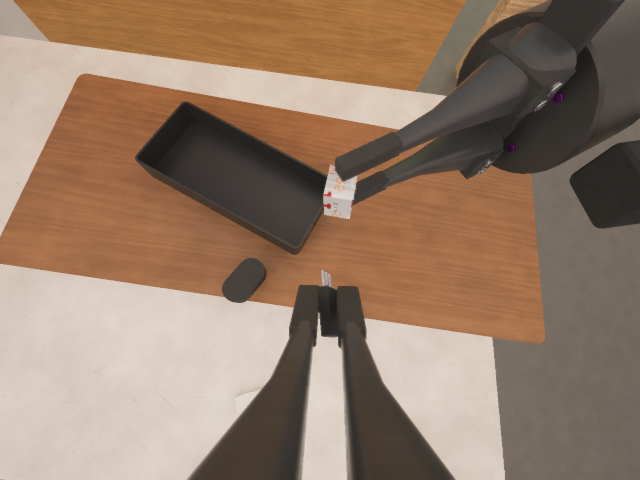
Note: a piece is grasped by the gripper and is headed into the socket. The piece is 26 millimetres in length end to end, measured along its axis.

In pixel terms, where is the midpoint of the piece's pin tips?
(326,272)
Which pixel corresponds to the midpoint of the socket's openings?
(335,207)
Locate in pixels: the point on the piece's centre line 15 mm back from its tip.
(329,307)
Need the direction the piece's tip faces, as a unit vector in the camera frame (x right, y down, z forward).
[-0.08, -0.91, 0.41]
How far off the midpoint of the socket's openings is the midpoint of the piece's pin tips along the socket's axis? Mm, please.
30.0 mm
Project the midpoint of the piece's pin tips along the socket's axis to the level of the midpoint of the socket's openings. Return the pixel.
(338,210)
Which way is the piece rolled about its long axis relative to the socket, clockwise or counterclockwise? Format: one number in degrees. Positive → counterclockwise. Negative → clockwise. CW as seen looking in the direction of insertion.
23
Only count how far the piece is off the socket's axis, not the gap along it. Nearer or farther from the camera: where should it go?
nearer
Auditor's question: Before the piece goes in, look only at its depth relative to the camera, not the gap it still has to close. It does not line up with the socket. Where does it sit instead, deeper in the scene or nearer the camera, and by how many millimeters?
Deeper in the scene, 2.0 mm
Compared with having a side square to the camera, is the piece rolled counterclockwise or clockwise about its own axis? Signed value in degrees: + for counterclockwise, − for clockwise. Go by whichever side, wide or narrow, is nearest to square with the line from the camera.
22
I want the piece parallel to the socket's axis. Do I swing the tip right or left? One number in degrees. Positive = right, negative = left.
17
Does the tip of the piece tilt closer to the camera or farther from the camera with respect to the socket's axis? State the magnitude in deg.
4 deg farther
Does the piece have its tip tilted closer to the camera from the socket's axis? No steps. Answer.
no
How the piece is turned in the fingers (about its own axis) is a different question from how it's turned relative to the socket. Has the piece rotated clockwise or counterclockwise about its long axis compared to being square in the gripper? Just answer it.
counterclockwise
